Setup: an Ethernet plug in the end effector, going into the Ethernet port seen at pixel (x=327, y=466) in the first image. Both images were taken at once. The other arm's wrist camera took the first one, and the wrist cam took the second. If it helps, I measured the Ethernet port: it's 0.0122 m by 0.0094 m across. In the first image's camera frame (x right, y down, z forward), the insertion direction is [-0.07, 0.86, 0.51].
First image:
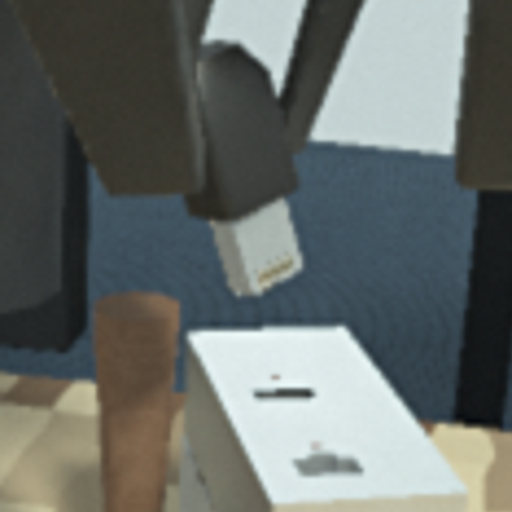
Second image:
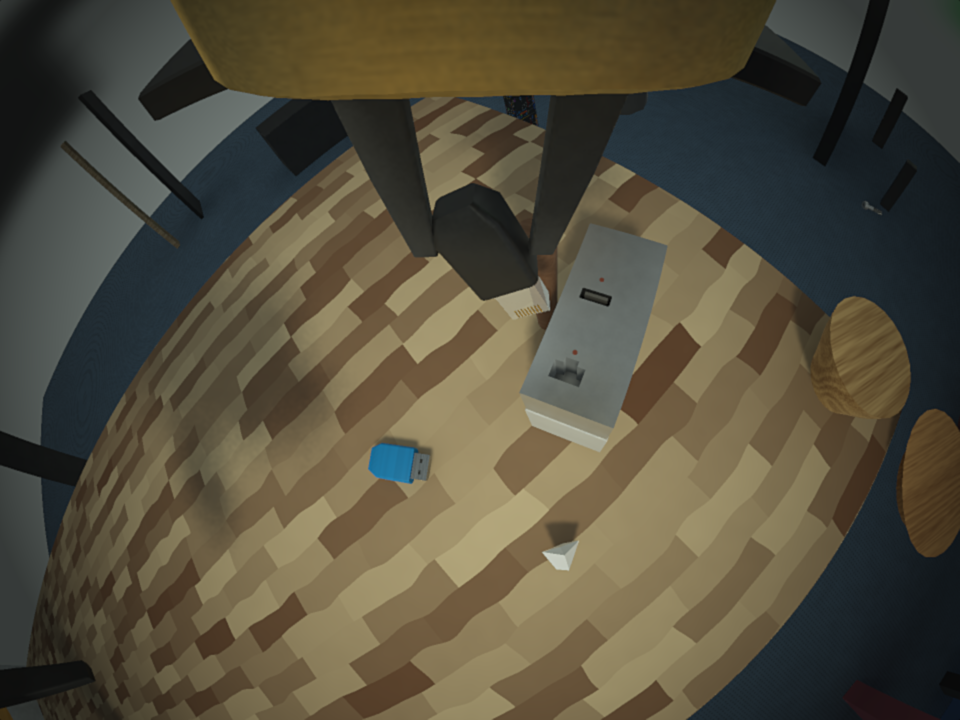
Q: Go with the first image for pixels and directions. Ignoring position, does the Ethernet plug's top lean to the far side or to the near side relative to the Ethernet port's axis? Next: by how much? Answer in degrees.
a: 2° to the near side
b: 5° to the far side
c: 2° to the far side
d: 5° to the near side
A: d
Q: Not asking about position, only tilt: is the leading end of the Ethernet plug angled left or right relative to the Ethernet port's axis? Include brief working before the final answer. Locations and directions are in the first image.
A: Leading end at (267, 279)
30 mm back along its center line: (221, 120)
If it were straight, that would be at (277, 112)
The difference has a component of 53.9 px left
At about 5.96 px/mm, that's 53.9 / 5.96 = 9.0 mm
Its top leans asin(9.0 / 30) = 17° that way, so its leading end points right
Final answer: Right
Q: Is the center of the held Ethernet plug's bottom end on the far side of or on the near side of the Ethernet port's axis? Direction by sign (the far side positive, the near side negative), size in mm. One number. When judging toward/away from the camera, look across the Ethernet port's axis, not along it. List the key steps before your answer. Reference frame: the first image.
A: The first image: leading end at (267, 279), Ethernet port at (327, 466)
The second image: leading end at (531, 306), Ethernet port at (566, 372)
Let g be the gap along the axis, d the offset away from the first image's camera, and s the offset to the right in the first image
s ≈ -13.1 mm
In the first image it looks 31.6 mm out along the axis: 0.9 g + 0.43 d + 0.01 s = 31.6
In the second image it looks -9.9 mm across the axis (right is positive): 0.61 d + 0.8 s = -9.9
Solving: g = 34.8 mm, d = 1.0 mm
Final answer: +1.0
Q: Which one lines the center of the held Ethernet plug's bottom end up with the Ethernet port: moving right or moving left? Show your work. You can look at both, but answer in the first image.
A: Leading end at (267, 279), Ethernet port at (327, 466)
Gap along the axis ≈ 34.7 mm
Pushed straight in, it lands at (257, 459)
Its miss has a component of 70.9 px left
Scale that way ≈ 5.42 px/mm
Offset = 70.9 / 5.42 = 13.1 mm
Final answer: Right
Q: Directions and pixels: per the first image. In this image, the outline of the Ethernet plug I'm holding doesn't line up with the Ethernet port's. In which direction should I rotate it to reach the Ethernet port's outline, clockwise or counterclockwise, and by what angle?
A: Clockwise, 26°.
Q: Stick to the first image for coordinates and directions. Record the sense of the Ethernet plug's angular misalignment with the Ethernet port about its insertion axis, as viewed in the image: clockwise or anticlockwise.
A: anticlockwise
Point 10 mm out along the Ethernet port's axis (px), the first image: (331, 416)
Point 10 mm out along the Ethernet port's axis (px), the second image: (566, 363)
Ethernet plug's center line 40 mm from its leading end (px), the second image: (459, 208)
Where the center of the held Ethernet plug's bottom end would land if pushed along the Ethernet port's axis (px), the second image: (540, 351)
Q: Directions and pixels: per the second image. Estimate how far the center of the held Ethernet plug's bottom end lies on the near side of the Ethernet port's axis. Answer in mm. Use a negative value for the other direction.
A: -9.6
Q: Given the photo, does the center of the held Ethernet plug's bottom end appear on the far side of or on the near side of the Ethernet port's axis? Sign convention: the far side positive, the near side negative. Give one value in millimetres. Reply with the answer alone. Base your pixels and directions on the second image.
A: +9.6
